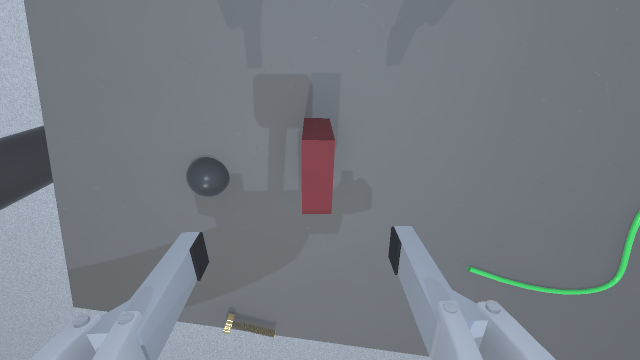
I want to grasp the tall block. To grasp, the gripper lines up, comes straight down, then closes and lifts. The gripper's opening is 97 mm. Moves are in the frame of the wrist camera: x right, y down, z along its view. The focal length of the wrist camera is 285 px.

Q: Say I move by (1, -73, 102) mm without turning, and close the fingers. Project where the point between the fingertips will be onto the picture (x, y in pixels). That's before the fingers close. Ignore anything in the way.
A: (307, 136)

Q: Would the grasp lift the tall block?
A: Yes
